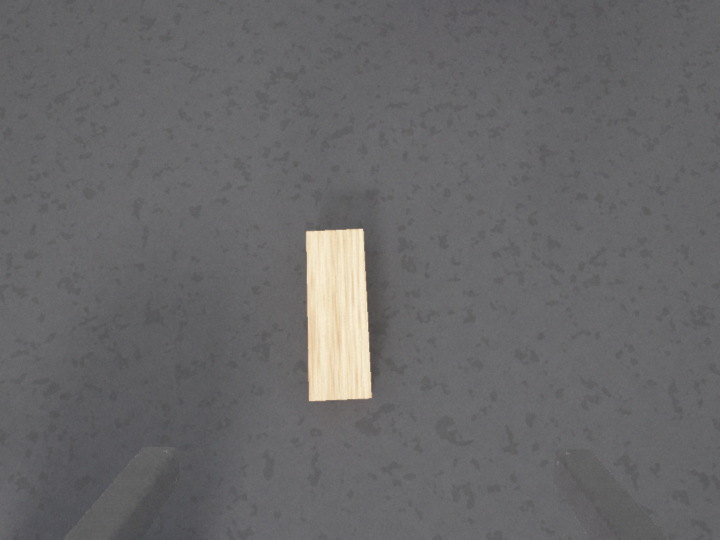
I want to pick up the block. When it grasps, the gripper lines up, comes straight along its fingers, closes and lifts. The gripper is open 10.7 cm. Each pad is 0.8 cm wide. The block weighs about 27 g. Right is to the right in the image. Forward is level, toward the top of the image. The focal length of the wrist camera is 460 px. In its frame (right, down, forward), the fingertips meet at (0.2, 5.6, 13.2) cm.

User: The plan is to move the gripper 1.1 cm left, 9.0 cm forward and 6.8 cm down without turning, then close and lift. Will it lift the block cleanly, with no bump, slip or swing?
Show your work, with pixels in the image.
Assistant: Open fingertips: (230, 243) and (453, 243)
Their height above the table: 1.4 cm
Way in: clear.
The fingers overlap it by 1.1 cm from their tips.
Width at the pads: 2.5 cm
Once gripped, the pads press on it head-on.
Weight: about 27 g
Center of mass: (338, 315)
The pads can hold that.
Answer: Yes
